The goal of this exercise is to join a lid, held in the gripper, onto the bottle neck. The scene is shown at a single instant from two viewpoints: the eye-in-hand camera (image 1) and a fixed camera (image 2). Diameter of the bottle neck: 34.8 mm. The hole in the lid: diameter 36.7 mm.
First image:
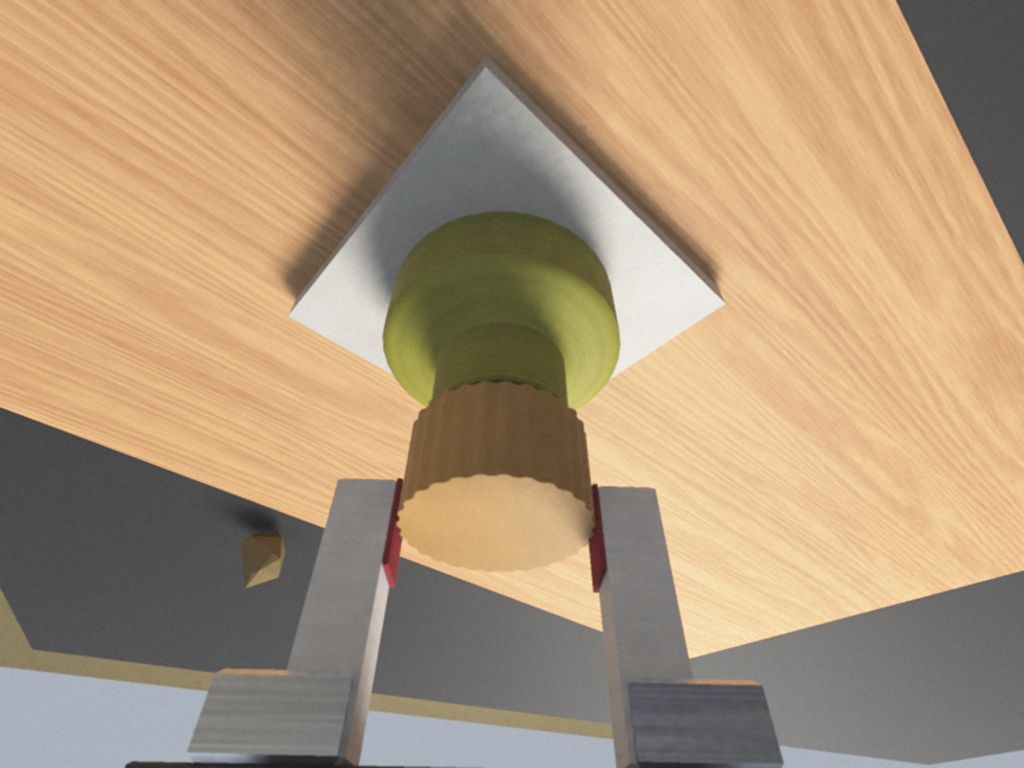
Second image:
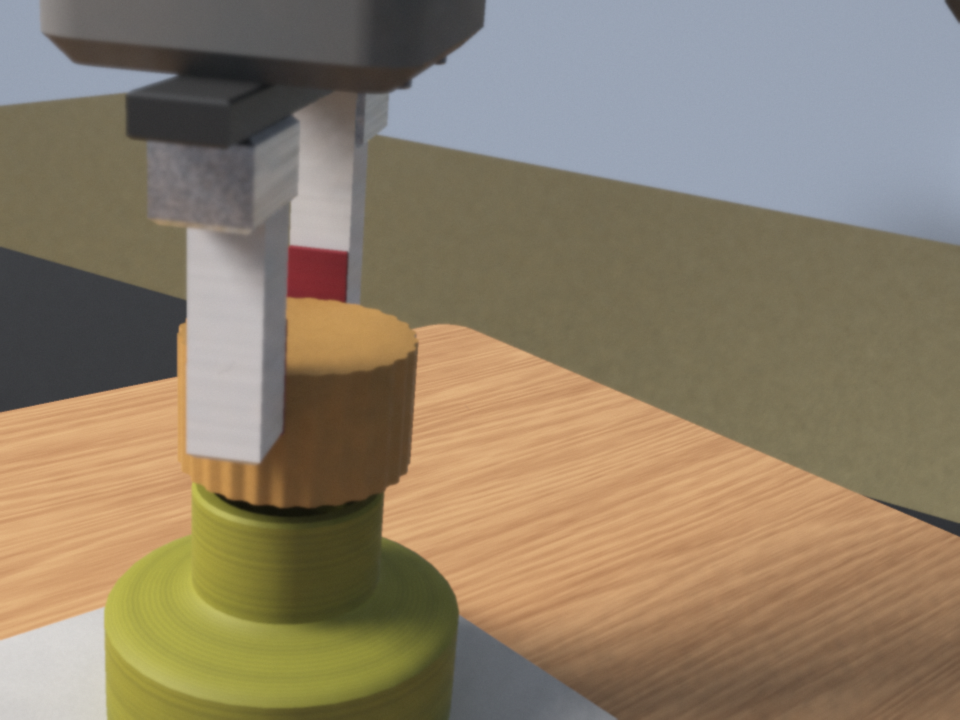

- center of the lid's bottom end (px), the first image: (499, 440)
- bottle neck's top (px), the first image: (499, 426)
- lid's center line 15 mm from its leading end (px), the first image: (497, 494)
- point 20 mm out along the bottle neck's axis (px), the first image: (496, 496)
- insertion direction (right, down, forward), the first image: [0.01, -0.73, 0.68]
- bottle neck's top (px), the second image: (289, 481)
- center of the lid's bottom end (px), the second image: (295, 455)
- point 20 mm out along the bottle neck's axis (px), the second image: (292, 378)
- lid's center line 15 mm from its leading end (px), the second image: (298, 378)
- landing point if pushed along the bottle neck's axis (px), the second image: (294, 482)
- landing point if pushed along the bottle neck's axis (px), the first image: (499, 423)

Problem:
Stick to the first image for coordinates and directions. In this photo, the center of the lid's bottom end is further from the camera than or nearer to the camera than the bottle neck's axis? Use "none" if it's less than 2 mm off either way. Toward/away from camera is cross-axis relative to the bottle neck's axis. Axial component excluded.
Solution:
none

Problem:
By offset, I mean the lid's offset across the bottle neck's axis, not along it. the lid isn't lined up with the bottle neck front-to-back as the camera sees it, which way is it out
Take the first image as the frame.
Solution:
forward, toward the camera
